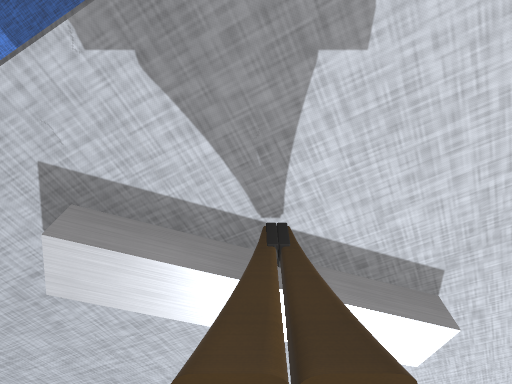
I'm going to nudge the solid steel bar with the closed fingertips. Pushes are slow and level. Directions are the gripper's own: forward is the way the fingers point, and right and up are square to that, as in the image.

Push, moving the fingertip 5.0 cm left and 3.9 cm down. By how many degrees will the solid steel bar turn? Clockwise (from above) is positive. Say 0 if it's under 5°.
-18
